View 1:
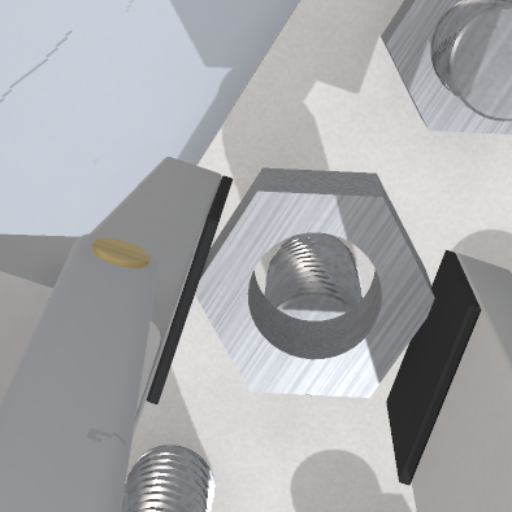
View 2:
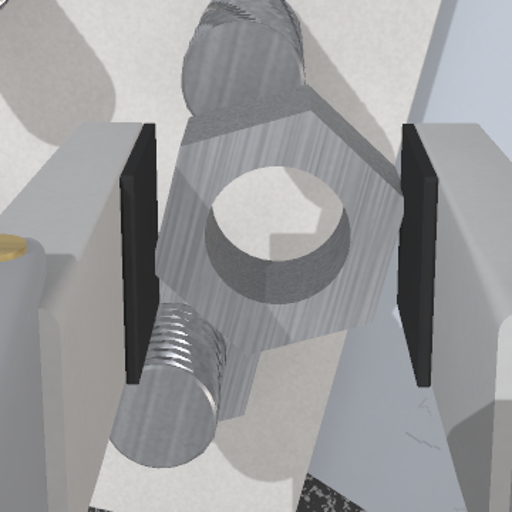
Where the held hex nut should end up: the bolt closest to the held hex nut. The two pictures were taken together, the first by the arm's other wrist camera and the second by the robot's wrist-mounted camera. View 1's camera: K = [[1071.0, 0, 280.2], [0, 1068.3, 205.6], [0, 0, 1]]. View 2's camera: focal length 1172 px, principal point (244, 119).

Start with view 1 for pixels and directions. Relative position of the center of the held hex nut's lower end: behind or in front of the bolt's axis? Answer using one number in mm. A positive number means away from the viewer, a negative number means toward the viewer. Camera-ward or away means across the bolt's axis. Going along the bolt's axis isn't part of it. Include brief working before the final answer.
View 1: leading end at (314, 263), bolt at (313, 346)
View 2: leading end at (277, 198), bolt at (242, 82)
Let g be the gap along the axis, d the offset away from view 1's camera, and s the offset to the right in view 1
s ≈ 0.2 mm
In view 1 it looks -11.0 mm out along the axis: 0.37 g + 0.93 d = -11.0
In view 2 it looks 13.4 mm out along the axis: 0.21 g - 0.87 d + 0.45 s = 13.4
Solving: g = 5.4 mm, d = -14.0 mm
So: -14.0
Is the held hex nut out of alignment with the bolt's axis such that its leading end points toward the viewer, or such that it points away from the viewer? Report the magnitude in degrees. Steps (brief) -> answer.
If it were straight, the held hex nut would be seen about 17° from end-on
It's seen about 17° from end-on
Its tail end leans 17 - 17 = 0°
So: 0 degrees
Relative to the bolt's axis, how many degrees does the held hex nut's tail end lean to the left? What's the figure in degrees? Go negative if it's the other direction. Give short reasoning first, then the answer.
Leading end at (314, 263)
10 mm back along its center line: (314, 287)
If it were straight, that would be at (314, 287)
The difference has a component of 0.0 px to the right
At about 8.06 px/mm, that's 0.0 / 8.06 = 0.0 mm
Its tail end leans asin(0.0 / 10) = 0° that way
So: 0
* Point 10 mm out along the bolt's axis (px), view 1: (313, 374)
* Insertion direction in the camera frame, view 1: [0.03, -0.24, 0.97]
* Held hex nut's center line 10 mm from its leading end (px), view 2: (277, 225)
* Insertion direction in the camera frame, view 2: [0.03, -0.24, 0.97]
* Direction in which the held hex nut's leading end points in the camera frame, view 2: [0.03, -0.24, 0.97]
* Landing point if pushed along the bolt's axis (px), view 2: (277, 185)
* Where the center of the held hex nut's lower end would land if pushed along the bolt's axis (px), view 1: (314, 252)
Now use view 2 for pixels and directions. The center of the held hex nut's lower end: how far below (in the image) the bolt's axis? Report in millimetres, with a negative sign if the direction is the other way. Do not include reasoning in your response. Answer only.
13.3
